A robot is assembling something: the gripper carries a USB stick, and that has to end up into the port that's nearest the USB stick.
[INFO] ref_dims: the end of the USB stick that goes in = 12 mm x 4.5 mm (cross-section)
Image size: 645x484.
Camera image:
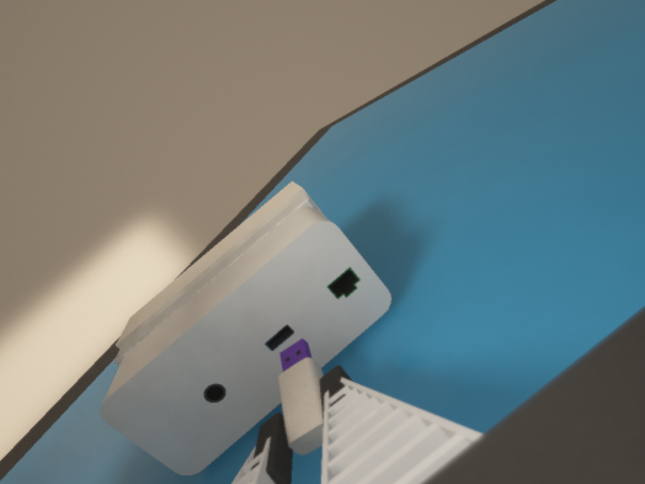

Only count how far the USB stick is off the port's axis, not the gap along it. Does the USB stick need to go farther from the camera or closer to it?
Closer to the camera, by 1.7 mm.
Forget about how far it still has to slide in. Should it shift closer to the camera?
Yes
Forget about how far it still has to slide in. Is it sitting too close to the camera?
No
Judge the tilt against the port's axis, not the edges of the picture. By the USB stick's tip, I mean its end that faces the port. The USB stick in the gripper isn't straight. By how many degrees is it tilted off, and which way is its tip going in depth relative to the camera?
14°, tip toward the camera
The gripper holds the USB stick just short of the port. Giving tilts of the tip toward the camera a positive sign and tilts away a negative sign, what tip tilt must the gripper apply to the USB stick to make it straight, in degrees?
-14°
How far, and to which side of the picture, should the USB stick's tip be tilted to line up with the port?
4° to the left
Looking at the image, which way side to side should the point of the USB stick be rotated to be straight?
Left
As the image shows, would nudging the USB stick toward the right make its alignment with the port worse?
Yes
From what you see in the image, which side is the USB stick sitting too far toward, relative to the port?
The right
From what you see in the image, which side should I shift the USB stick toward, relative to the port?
The left
